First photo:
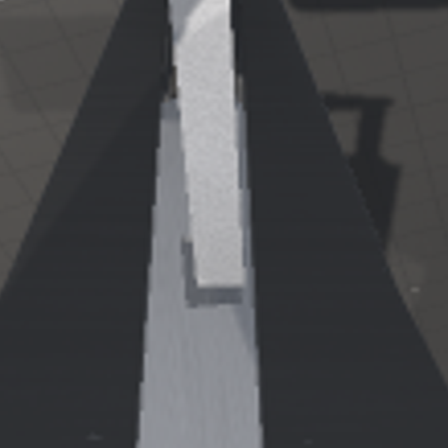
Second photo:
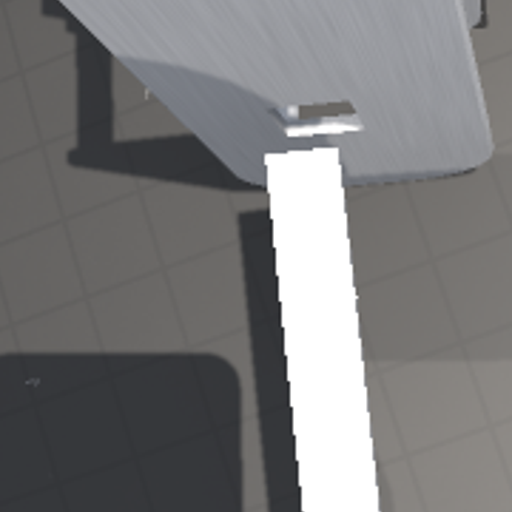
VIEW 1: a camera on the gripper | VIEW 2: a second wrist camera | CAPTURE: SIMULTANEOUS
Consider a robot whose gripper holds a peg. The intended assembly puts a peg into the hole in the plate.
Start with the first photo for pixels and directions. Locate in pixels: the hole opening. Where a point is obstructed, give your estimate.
(210, 269)
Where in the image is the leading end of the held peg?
(220, 252)
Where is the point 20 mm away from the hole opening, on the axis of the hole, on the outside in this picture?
(211, 203)
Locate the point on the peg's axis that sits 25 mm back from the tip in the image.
(214, 167)
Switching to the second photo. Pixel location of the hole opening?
(317, 119)
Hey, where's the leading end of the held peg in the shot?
(304, 163)
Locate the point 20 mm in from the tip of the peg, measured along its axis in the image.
(323, 336)
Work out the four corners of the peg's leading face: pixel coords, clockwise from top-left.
(265, 155), (337, 147), (341, 170), (274, 178)
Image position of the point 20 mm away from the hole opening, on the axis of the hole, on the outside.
(326, 291)
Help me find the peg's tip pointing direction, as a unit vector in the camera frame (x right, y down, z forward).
[-0.11, -0.98, 0.18]
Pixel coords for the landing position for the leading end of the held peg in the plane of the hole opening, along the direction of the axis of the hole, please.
(302, 120)
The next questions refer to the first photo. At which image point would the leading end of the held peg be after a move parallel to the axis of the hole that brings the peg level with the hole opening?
(220, 268)
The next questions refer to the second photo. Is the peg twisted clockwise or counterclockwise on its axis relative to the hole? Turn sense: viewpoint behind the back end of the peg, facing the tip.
clockwise
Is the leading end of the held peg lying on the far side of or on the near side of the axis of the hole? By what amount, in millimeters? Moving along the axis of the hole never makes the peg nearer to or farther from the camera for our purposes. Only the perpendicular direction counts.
far side, 0.1 mm
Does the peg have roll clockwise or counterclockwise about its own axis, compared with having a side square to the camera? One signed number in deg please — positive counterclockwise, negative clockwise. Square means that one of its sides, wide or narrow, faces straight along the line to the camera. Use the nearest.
+2
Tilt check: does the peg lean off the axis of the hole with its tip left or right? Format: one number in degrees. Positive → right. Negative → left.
-3
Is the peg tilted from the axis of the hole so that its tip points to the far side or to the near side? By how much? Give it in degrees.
0°
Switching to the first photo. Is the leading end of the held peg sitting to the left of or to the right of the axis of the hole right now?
right
